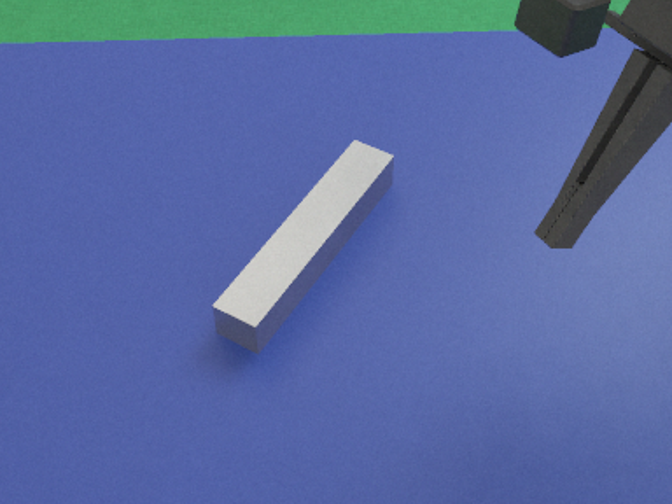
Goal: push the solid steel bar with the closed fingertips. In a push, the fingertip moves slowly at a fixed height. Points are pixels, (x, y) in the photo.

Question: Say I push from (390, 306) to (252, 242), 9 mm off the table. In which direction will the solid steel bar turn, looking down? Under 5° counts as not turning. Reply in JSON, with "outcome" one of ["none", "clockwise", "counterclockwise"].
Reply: {"outcome": "clockwise"}
